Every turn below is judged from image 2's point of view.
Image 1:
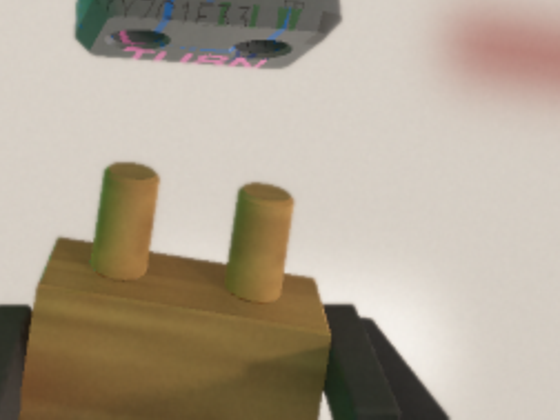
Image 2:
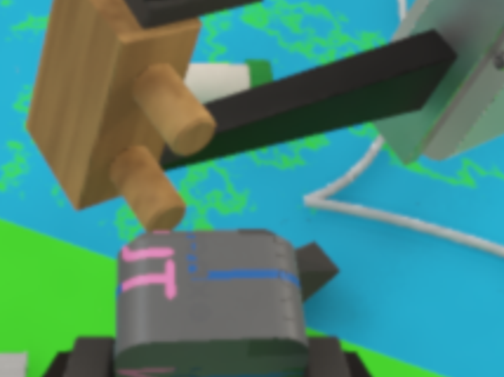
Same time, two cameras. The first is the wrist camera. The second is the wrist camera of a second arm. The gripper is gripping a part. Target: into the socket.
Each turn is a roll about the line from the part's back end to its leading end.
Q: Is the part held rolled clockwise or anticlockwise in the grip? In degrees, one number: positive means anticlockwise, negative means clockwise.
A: -2.2
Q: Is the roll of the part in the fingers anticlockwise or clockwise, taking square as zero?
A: clockwise
